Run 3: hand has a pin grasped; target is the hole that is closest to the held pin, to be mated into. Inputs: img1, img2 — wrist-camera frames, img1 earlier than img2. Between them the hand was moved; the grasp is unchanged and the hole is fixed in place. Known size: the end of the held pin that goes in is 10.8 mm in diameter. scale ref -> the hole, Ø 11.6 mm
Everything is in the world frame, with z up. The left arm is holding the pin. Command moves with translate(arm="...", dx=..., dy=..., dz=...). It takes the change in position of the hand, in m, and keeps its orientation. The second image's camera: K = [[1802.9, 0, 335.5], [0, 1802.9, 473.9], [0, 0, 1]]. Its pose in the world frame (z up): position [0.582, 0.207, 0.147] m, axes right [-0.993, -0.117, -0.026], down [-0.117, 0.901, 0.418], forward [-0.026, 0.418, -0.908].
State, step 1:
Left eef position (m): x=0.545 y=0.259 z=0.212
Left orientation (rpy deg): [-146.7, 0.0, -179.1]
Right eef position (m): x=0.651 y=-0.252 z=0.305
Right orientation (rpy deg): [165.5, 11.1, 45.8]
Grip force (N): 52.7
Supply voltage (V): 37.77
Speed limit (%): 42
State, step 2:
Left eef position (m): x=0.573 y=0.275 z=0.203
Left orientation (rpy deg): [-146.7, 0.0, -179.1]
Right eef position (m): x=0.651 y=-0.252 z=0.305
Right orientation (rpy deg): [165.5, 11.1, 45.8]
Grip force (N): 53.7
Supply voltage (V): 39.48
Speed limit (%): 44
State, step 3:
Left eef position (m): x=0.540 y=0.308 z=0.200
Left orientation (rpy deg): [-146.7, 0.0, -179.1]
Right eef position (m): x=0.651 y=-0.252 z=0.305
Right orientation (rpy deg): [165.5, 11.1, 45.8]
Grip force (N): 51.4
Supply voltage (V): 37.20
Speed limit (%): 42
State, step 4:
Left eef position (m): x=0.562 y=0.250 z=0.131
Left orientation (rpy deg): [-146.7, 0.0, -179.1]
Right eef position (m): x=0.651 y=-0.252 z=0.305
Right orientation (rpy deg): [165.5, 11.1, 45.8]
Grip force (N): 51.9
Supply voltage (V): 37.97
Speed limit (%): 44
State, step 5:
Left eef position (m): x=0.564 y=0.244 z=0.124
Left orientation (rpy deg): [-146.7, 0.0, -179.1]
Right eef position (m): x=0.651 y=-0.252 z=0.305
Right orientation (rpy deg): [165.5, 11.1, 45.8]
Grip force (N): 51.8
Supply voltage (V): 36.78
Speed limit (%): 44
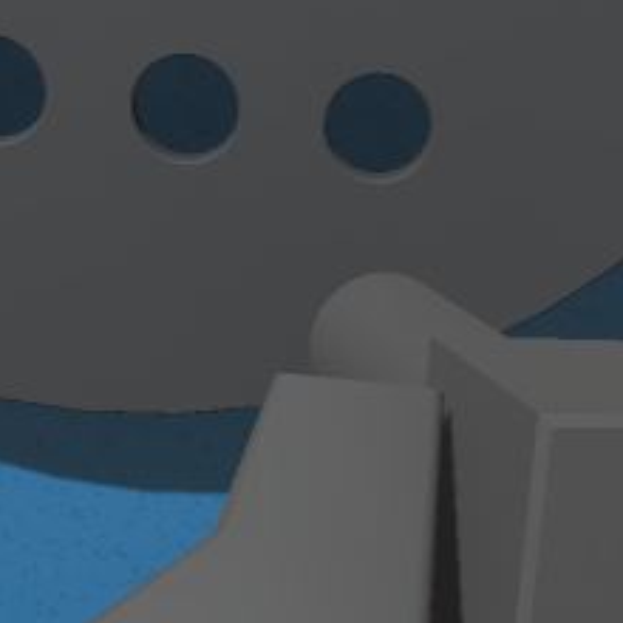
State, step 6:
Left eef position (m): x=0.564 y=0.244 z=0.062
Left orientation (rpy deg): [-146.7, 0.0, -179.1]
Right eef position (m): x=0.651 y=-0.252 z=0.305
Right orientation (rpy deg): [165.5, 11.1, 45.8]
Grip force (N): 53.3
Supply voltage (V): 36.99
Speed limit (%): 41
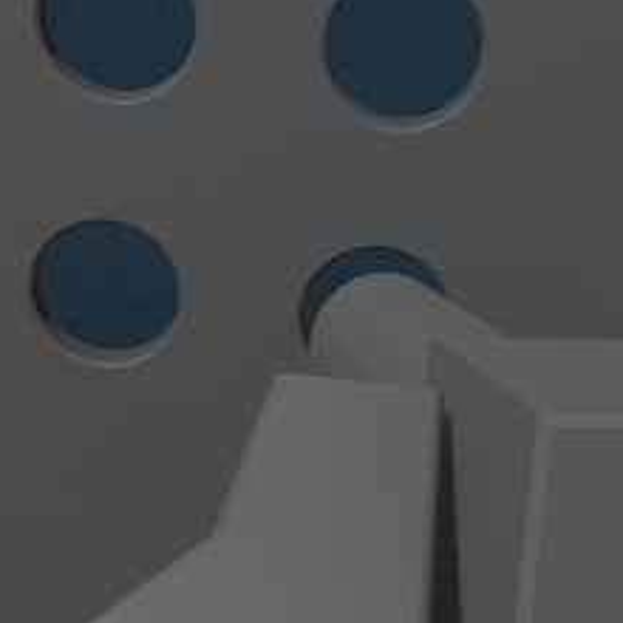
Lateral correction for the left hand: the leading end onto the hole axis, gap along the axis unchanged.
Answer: translate(arm="left", dx=0.000, dy=0.002, dz=0.000)
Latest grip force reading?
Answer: 53.3 N
